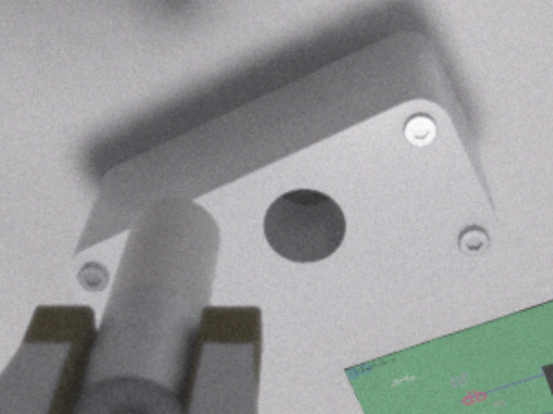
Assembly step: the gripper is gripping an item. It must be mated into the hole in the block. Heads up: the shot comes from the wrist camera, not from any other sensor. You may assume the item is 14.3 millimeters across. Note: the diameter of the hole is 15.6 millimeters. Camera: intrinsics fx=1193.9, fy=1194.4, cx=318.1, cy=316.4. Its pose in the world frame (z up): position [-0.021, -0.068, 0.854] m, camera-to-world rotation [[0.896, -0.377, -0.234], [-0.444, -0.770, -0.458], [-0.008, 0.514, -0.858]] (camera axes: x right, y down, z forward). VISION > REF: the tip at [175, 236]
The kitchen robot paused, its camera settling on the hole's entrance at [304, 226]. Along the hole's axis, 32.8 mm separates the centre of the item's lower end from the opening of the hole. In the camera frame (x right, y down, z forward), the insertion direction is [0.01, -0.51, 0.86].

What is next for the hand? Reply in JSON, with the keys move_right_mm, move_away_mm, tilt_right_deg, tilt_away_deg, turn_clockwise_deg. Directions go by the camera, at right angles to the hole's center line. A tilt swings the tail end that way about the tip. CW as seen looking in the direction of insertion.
{"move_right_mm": 21.5, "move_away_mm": 11.5, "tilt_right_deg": 0, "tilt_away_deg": 0, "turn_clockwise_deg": 0}
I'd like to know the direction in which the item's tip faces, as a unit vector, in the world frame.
[0.00, 0.00, -1.00]
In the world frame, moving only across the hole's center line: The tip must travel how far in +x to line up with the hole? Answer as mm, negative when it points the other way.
11.1
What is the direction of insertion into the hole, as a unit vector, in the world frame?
[0.00, 0.00, -1.00]
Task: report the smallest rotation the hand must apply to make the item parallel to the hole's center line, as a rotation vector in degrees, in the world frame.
[0, 0, 0]
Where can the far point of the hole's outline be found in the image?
[298, 262]
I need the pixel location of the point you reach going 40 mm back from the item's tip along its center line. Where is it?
[141, 379]
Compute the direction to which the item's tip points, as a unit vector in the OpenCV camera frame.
[0.01, -0.51, 0.86]
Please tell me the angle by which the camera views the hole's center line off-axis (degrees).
27 degrees
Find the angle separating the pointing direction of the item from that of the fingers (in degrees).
0 degrees
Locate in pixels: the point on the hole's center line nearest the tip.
[301, 317]
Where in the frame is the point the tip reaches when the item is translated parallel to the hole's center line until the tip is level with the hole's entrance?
[195, 153]
